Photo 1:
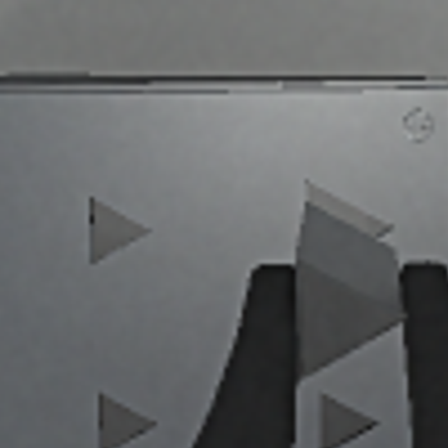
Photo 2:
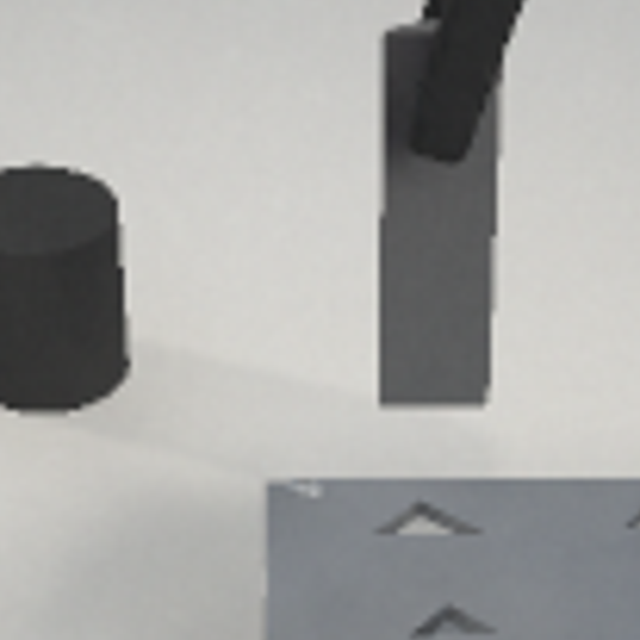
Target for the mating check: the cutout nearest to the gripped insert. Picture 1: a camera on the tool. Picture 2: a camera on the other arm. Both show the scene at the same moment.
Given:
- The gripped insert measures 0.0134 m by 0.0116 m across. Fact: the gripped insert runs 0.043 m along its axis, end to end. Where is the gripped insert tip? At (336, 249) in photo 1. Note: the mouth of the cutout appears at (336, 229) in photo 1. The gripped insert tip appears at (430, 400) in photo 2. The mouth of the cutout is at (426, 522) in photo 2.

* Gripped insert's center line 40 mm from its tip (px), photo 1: (334, 314)
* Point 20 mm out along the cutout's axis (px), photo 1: (335, 254)
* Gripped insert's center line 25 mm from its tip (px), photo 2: (435, 191)
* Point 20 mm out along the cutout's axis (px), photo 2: (430, 367)
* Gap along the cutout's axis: 15.9 mm
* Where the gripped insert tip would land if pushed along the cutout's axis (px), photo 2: (426, 522)
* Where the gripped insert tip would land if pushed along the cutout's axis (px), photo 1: (336, 230)
